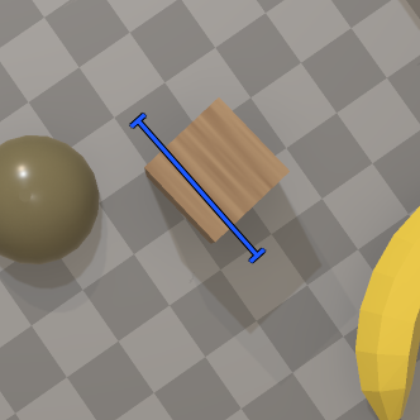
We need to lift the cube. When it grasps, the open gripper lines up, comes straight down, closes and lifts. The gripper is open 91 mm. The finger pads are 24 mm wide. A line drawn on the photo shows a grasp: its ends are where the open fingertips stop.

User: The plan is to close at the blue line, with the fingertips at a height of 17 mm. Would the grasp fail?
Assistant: No.
